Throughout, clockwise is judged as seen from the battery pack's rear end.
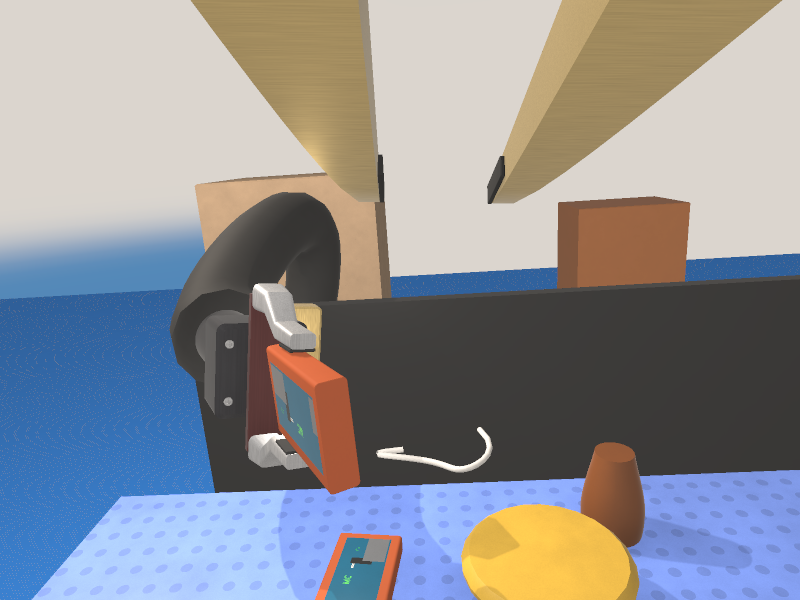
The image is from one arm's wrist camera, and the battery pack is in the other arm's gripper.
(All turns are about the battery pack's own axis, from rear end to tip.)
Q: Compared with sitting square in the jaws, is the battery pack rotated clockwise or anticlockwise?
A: Clockwise
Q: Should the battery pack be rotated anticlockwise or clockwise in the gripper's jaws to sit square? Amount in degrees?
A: Anticlockwise, 10 degrees
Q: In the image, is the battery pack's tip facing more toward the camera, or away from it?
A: Toward
